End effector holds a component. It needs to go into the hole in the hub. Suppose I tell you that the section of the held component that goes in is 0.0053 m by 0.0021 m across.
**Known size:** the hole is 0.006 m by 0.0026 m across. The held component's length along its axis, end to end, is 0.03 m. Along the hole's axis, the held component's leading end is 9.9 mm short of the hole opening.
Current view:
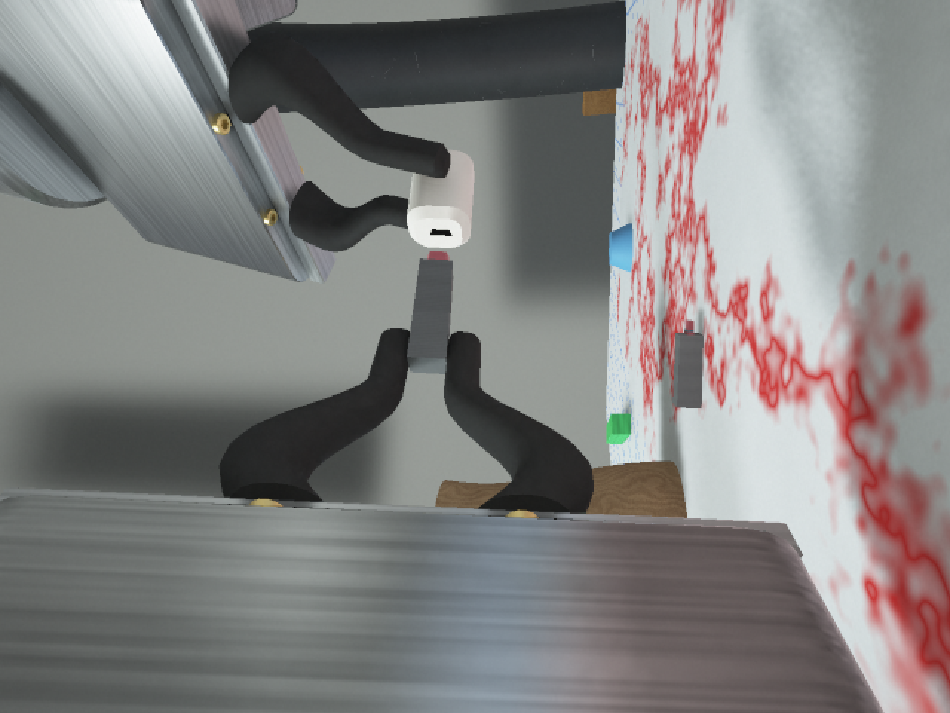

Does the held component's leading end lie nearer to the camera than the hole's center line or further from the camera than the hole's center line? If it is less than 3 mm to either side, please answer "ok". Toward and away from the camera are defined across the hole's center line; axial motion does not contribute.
nearer
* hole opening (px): [440, 232]
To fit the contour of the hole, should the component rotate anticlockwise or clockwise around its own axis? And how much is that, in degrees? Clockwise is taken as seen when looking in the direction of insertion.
anticlockwise, 3°
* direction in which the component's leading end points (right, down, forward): [0.05, -0.90, 0.44]
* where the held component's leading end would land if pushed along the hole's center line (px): [441, 222]
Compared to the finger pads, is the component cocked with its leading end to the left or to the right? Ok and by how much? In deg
0°
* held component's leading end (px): [438, 253]
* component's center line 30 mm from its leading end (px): [427, 364]
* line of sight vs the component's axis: 53°
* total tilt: 0°
